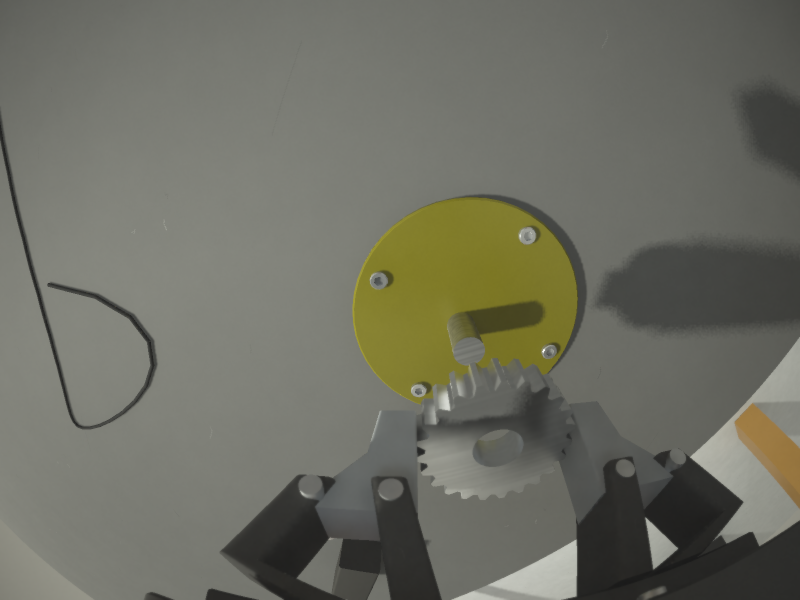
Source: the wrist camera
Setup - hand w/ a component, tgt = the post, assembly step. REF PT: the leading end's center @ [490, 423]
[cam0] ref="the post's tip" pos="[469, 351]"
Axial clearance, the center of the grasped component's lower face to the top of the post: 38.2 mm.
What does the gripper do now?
It's lined up and straight, so push it straight on.
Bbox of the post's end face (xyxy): [453, 337, 484, 365]
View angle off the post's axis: 29.8°
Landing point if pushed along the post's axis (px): [469, 351]
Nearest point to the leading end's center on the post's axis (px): [490, 422]
